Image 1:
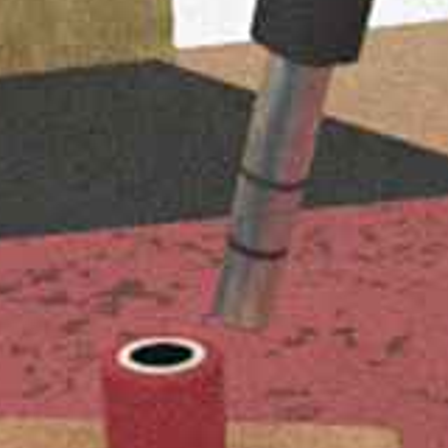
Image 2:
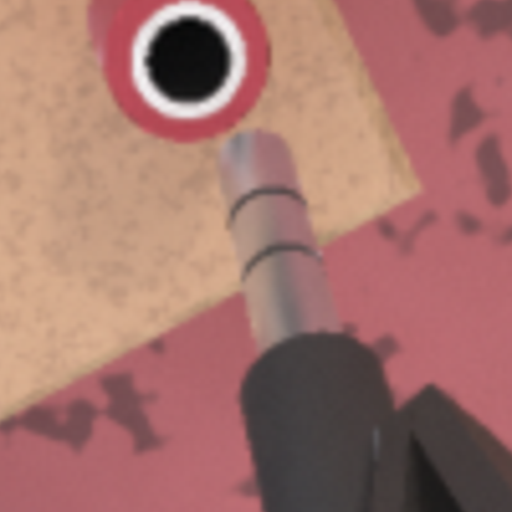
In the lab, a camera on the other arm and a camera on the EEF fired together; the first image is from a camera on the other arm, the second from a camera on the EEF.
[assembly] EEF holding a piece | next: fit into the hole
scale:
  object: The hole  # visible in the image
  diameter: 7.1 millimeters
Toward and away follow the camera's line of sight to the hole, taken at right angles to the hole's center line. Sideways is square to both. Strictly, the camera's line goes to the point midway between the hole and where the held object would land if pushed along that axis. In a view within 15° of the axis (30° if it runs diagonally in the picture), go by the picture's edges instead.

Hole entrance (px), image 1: (161, 354)
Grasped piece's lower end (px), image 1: (239, 319)
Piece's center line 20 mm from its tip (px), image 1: (280, 144)
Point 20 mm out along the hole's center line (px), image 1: (152, 170)
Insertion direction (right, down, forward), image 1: [0.02, 0.91, 0.42]
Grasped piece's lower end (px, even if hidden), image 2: (252, 157)
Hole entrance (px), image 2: (188, 60)
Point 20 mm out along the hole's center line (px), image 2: (226, 132)
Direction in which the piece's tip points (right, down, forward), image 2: [-0.15, -0.72, 0.68]
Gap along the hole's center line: 3.8 mm
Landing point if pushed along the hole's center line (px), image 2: (245, 143)
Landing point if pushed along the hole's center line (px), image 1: (239, 352)

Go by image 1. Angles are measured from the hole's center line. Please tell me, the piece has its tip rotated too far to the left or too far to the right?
Too far to the left.

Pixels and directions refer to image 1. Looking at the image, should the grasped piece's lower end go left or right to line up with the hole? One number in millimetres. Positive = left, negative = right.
8.3

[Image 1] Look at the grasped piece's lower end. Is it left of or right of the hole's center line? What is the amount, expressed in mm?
8.3 mm right

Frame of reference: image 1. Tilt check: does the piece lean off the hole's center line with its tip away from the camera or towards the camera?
Away

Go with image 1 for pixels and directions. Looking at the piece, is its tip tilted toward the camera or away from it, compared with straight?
away
